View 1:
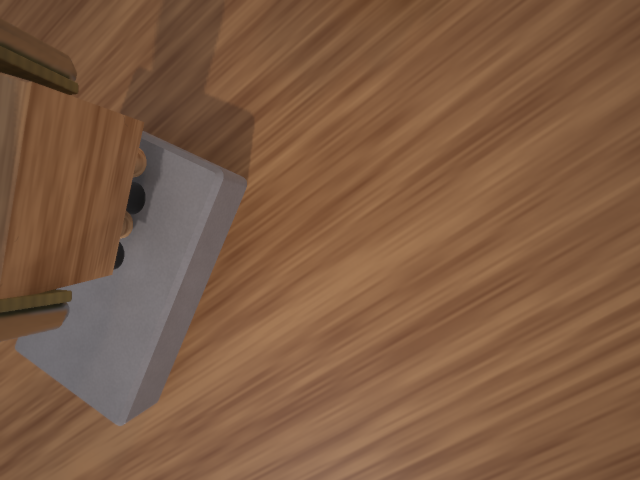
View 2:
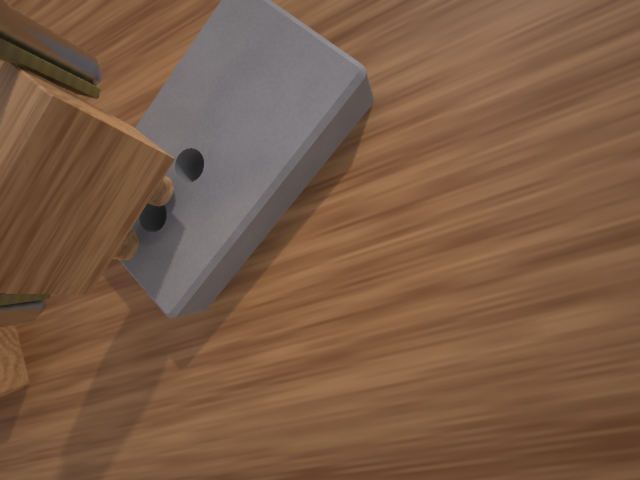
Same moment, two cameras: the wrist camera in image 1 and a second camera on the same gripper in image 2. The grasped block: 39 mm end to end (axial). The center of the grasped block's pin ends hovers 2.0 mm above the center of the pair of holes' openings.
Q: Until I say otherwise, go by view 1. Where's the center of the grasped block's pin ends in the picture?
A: [127, 193]
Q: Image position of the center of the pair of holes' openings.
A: [121, 226]
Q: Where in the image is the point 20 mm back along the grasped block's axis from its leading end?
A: [65, 189]
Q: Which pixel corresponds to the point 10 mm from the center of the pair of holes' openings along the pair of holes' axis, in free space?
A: [91, 225]
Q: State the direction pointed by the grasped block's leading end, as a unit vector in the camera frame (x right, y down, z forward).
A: [0.19, -0.10, 0.98]
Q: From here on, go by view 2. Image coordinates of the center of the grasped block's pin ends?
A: [145, 218]
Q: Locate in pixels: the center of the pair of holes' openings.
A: [170, 190]
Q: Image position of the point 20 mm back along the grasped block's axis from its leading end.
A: [75, 199]
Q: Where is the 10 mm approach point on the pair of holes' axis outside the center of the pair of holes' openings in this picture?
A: [143, 183]
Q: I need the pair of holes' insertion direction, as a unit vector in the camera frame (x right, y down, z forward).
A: [0.30, 0.04, 0.95]
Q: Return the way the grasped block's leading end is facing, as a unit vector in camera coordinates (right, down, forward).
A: [0.35, 0.15, 0.93]
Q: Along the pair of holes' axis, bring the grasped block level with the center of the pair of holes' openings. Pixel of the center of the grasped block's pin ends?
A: [150, 219]
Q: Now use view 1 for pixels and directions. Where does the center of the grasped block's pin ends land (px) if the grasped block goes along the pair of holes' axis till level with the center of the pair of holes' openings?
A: [133, 193]
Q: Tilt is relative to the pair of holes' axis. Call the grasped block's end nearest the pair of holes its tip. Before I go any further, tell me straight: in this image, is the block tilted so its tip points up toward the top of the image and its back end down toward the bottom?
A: Yes
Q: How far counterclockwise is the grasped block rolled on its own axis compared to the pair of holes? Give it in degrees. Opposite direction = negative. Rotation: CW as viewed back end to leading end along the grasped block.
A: 6.8
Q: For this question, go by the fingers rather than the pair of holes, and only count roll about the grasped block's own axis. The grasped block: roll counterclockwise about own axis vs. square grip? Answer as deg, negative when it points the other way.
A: -16.5
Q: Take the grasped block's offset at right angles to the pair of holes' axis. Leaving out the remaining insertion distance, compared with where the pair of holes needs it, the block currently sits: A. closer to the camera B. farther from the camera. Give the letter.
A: A
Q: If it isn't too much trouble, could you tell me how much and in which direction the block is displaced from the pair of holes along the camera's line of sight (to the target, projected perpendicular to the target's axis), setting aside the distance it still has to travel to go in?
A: 3 mm toward the camera
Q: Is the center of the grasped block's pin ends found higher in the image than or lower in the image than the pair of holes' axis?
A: higher
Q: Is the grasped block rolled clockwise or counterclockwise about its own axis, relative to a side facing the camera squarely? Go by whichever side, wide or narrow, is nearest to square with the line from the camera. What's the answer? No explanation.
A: clockwise
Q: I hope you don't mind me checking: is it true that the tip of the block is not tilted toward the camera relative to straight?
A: Yes
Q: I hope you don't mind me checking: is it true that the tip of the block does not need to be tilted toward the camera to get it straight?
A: No
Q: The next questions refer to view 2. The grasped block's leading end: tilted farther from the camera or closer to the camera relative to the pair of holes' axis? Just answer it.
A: closer
